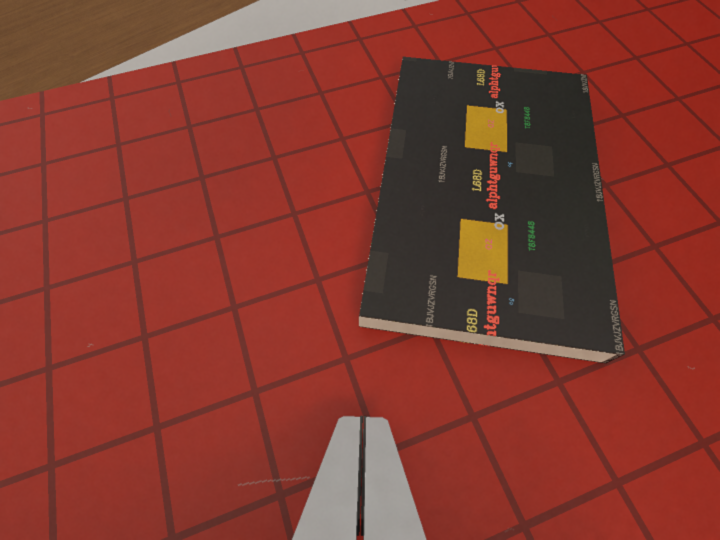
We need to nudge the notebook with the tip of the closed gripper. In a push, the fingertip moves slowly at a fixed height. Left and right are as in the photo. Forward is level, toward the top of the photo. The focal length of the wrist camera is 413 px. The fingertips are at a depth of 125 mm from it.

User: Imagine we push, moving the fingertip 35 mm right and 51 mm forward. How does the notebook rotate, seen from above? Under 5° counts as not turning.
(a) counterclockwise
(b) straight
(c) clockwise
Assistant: b
